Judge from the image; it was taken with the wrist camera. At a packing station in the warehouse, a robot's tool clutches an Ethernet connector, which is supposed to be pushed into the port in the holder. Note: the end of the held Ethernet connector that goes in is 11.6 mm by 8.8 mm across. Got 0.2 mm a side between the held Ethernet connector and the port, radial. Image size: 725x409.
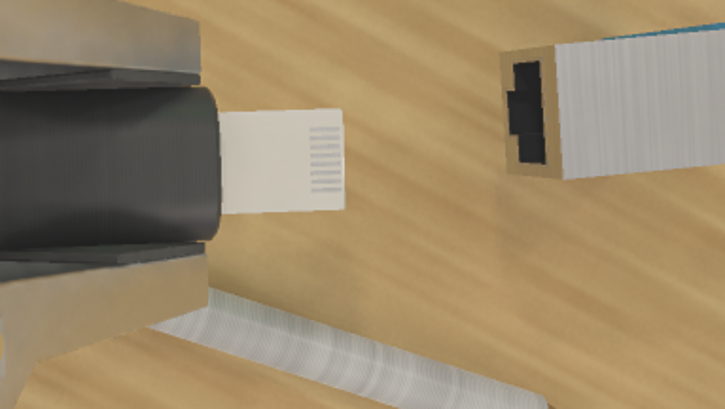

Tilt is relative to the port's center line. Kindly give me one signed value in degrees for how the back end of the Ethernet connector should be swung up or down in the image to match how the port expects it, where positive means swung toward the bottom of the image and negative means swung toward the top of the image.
+3°

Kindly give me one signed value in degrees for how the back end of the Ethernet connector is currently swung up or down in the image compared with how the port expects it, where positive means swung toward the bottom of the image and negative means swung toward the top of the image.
-3°

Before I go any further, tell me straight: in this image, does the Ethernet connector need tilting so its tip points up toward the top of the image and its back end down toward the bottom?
Yes

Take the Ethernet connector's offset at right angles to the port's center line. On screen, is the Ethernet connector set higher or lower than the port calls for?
lower

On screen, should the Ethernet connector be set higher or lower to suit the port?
higher

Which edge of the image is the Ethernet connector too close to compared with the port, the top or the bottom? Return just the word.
bottom
